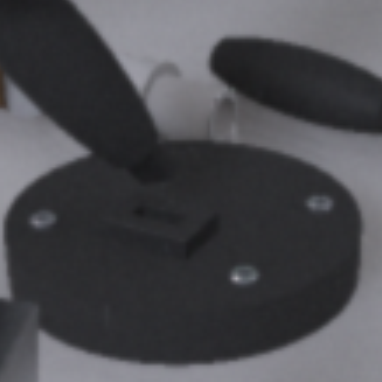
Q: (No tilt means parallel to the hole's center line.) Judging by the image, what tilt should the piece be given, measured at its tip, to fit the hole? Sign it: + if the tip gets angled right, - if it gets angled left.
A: -34°

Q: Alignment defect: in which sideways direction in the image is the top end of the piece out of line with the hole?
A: Left

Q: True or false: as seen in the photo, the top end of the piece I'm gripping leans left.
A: True

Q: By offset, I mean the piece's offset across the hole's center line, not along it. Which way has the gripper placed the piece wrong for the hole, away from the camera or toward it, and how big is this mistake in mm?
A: Away from the camera, 7 mm.

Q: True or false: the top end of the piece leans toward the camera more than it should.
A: True
